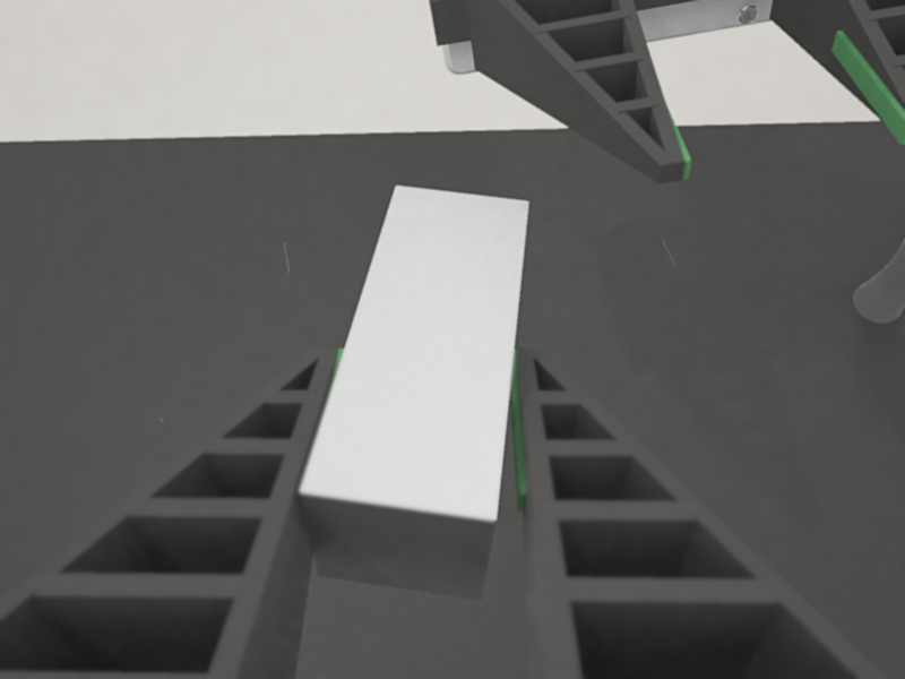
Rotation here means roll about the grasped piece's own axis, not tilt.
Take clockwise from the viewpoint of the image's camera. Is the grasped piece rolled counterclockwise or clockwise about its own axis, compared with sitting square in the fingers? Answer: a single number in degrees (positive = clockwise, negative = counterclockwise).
3
